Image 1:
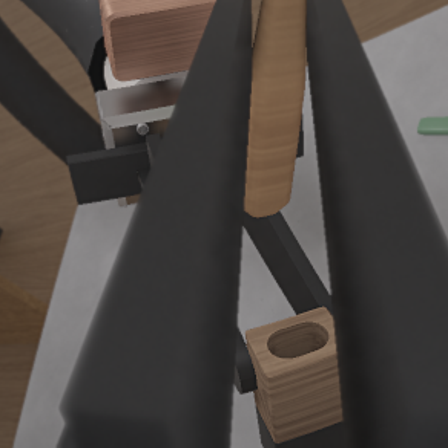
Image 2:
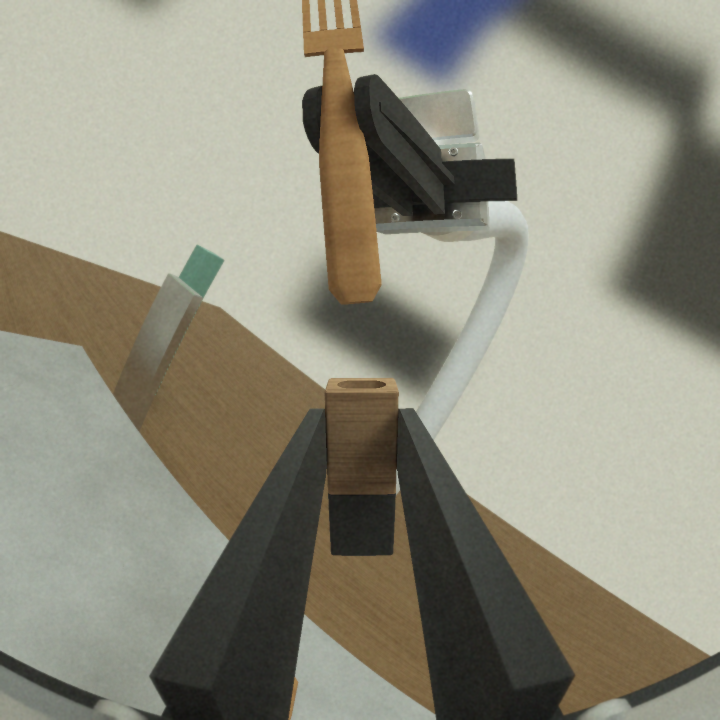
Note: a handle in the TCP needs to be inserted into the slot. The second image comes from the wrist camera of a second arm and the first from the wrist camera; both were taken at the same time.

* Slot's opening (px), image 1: (298, 340)
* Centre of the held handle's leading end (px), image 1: (263, 209)
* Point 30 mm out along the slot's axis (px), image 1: (293, 261)
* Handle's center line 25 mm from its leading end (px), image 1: (270, 137)
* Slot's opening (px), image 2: (361, 384)
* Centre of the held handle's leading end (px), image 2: (356, 302)
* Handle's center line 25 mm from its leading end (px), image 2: (348, 210)
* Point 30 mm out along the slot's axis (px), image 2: (361, 291)
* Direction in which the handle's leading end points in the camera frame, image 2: [0.09, 1.00, 0.04]
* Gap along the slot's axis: 27.9 mm
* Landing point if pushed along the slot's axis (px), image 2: (357, 406)
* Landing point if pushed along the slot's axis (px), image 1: (269, 281)

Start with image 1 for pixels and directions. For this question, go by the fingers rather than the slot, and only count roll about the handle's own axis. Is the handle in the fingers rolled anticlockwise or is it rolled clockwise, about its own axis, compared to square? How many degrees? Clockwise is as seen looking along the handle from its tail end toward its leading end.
21° anticlockwise

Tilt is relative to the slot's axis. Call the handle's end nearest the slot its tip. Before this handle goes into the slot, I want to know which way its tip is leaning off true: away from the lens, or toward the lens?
Away from the lens

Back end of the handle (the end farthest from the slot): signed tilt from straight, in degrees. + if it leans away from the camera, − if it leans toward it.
-7°

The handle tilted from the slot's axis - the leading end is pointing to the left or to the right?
Left

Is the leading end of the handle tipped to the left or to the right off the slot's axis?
Left

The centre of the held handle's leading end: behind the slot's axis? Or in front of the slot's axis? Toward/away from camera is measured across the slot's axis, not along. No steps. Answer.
Behind

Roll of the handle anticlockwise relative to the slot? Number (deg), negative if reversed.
1

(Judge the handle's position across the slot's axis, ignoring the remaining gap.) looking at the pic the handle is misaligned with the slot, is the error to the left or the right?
to the left

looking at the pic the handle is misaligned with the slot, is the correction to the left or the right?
to the right
